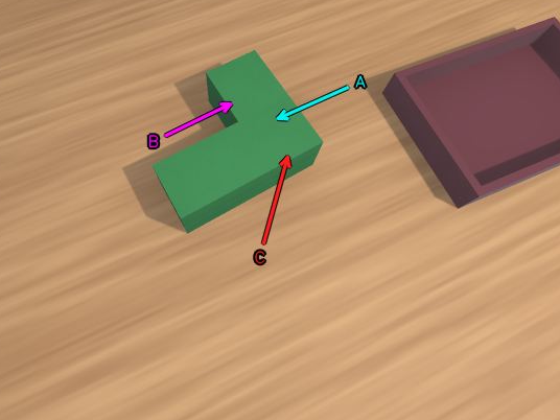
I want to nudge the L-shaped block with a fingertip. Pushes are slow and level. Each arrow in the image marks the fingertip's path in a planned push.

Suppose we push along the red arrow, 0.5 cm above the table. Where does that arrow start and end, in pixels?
From (263, 243) to (287, 157)

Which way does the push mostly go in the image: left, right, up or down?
up

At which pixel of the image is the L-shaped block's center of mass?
(241, 143)

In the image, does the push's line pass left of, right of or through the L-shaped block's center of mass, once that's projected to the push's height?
Right of it

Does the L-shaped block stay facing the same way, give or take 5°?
No.
